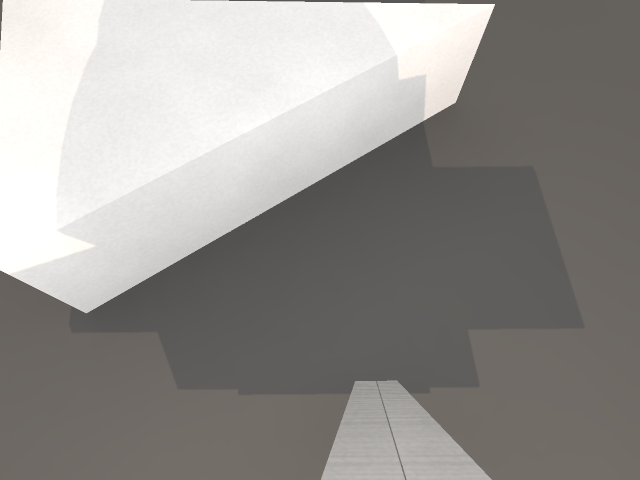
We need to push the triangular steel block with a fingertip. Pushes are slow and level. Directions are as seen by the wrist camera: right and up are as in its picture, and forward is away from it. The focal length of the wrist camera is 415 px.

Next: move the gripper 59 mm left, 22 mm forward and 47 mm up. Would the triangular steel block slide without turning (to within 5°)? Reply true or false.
false
